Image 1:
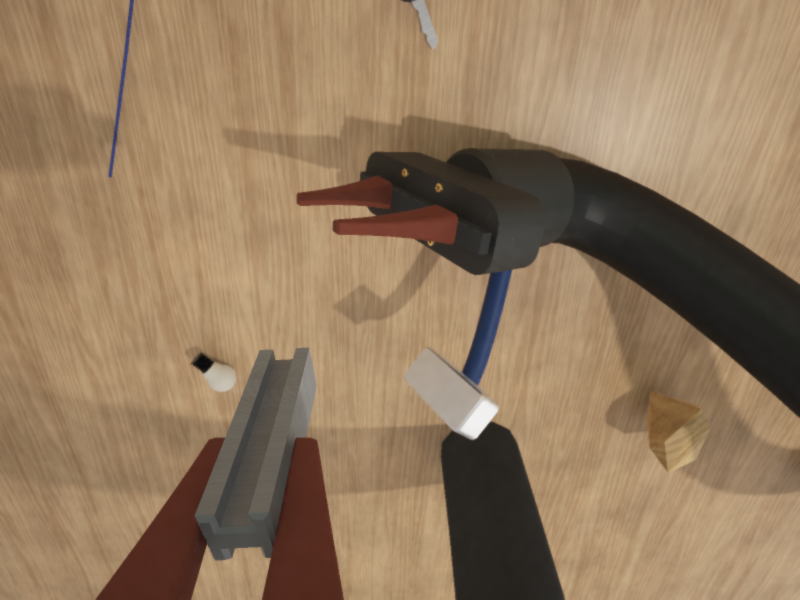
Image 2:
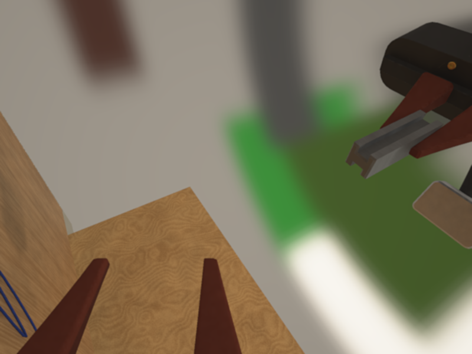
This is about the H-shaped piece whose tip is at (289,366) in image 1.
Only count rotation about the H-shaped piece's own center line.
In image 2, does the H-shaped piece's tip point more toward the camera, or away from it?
Toward

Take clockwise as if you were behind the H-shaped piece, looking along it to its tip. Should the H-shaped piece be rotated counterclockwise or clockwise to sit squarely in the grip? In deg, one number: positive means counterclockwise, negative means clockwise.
-3
